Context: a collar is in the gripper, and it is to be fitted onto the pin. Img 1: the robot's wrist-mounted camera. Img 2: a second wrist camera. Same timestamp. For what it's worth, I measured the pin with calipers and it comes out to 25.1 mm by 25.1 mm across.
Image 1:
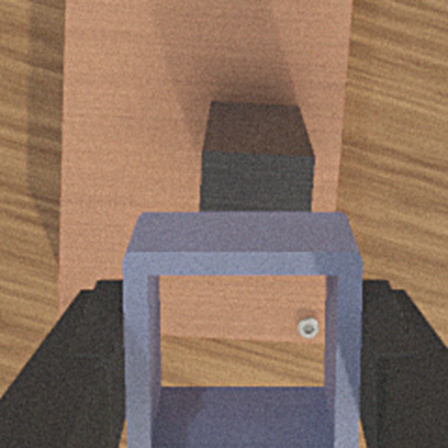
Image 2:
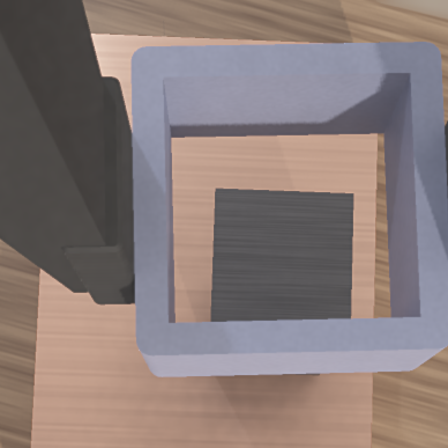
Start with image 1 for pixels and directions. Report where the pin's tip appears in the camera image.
(255, 208)

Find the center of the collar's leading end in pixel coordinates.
(242, 310)

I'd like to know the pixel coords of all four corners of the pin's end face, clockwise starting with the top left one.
(202, 150), (315, 157), (307, 264), (196, 258)

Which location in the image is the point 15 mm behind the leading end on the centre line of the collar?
(242, 348)

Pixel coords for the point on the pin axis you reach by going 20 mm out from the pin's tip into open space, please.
(256, 238)

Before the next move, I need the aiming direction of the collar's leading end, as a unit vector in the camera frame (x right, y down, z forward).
[0.00, -0.19, 0.98]

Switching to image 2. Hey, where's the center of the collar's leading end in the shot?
(281, 240)

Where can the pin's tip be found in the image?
(282, 259)

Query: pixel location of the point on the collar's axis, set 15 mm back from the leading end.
(288, 208)

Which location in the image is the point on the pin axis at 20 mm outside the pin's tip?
(290, 227)

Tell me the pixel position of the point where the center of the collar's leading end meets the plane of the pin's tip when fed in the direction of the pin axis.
(268, 298)

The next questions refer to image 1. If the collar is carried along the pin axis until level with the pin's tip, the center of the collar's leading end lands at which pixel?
(242, 239)

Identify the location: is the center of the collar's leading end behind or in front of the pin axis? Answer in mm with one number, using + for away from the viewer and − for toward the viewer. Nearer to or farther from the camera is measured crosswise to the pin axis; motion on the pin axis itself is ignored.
7.1

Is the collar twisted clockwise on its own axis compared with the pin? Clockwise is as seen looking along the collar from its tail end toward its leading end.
No

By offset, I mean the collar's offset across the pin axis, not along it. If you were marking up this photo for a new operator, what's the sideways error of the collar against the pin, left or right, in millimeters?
Left, 3.0 mm
